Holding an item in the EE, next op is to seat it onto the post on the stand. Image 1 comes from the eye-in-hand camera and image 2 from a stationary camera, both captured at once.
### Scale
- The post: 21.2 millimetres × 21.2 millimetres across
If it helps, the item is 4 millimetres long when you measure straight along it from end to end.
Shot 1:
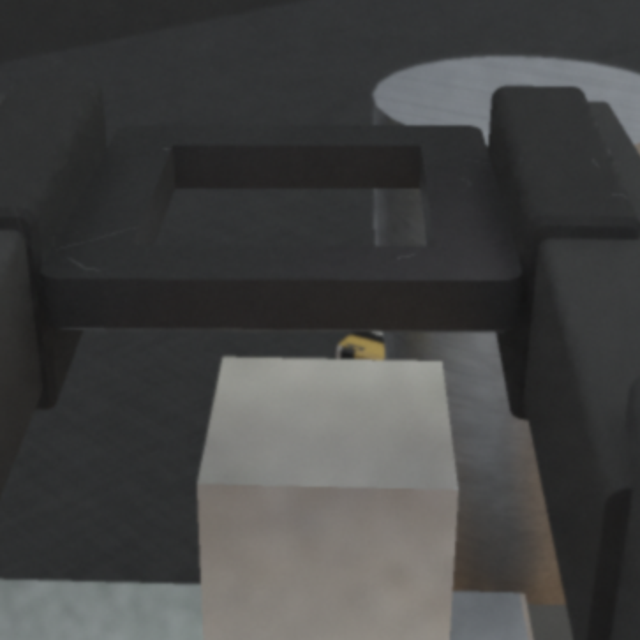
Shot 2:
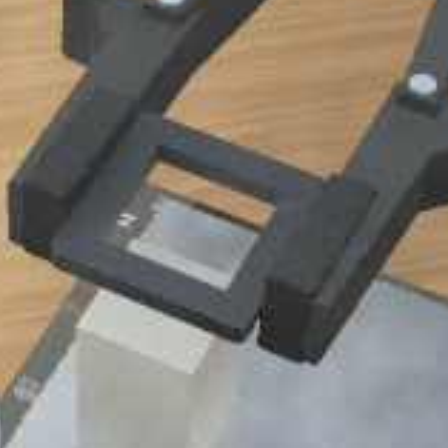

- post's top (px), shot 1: [329, 417]
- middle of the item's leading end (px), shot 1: [291, 237]
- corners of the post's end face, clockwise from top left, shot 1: [222, 357], [442, 361], [458, 489], [197, 483]
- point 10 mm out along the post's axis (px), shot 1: [330, 317]
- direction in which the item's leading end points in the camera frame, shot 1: [0.01, 0.92, 0.39]
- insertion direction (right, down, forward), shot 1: [0.00, 0.92, 0.39]
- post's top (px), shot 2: [162, 304]
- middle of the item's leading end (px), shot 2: [190, 231]
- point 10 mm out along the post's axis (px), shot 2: [163, 266]
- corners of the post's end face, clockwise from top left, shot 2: [133, 237], [247, 282], [192, 374], [75, 325]
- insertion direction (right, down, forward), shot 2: [0.04, 0.63, 0.77]
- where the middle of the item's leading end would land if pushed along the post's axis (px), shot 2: [185, 301]
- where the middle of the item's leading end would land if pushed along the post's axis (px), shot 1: [291, 430]

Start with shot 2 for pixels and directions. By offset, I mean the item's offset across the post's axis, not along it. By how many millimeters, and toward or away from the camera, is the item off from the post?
0.7 mm away from the camera.

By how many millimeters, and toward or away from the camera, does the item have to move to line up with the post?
0.7 mm toward the camera.

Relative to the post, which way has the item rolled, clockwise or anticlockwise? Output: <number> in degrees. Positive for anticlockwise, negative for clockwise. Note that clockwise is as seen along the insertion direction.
0.0

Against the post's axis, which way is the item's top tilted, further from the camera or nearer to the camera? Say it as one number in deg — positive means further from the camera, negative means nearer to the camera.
-0.4

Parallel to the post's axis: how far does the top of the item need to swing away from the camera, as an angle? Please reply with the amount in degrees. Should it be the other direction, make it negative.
+0.4

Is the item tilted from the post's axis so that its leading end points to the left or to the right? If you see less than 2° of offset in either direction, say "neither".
neither
